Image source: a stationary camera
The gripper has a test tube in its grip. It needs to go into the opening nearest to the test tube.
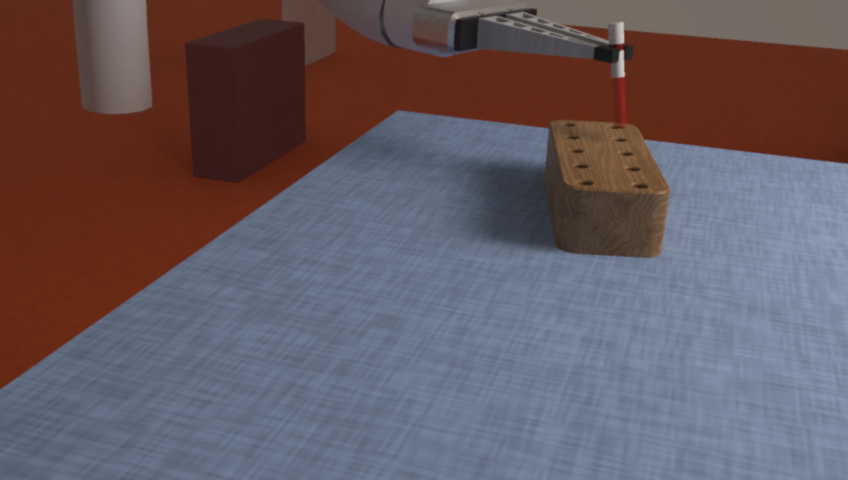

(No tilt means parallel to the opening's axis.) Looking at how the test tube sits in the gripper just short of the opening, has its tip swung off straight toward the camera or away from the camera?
Its tip has swung 6° toward the camera.
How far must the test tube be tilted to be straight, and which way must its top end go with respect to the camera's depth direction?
6 degrees, top end toward the camera
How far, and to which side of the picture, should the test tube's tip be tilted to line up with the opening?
9° to the left
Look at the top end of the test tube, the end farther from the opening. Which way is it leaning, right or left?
Left
